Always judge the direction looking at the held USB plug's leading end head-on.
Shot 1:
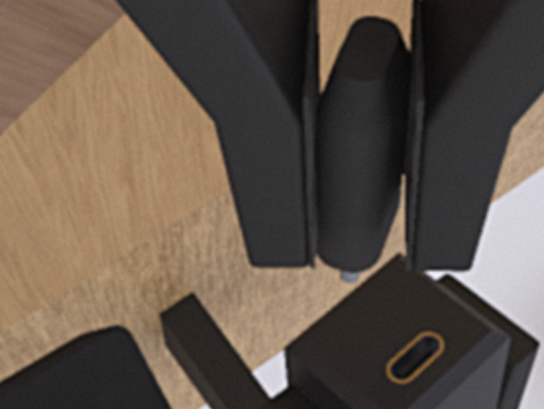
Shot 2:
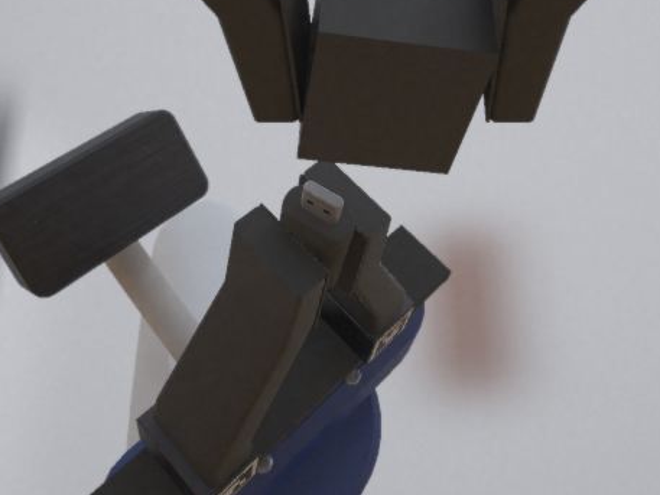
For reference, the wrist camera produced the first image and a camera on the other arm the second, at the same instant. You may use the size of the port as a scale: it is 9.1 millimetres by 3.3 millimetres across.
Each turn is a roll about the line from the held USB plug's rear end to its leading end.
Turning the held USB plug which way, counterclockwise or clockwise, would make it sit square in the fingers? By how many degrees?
clockwise, 17°
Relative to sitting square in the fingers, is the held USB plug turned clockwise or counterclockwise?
counterclockwise
